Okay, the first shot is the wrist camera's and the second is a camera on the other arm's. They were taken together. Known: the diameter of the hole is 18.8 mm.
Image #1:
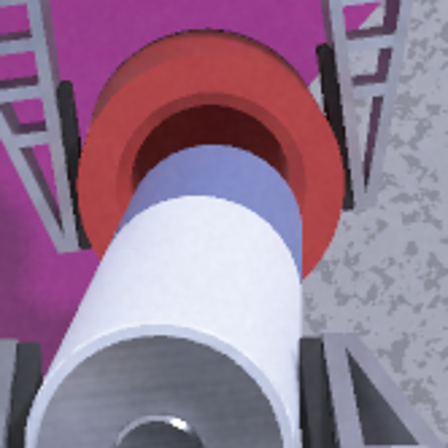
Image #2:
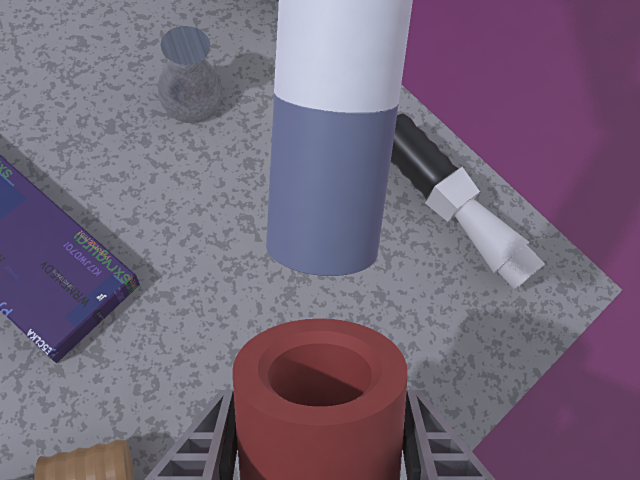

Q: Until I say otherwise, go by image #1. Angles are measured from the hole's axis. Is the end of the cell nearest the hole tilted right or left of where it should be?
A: right
